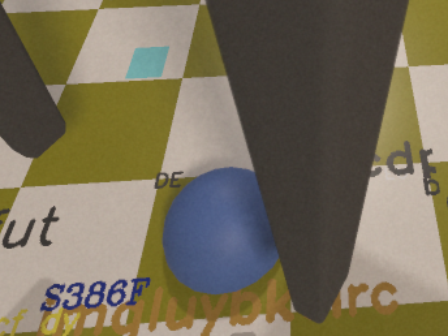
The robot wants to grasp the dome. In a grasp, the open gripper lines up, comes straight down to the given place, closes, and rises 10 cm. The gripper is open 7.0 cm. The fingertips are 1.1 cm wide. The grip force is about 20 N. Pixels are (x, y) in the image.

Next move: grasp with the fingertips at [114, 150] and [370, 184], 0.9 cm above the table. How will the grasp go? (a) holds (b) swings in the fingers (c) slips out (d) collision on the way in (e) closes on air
c
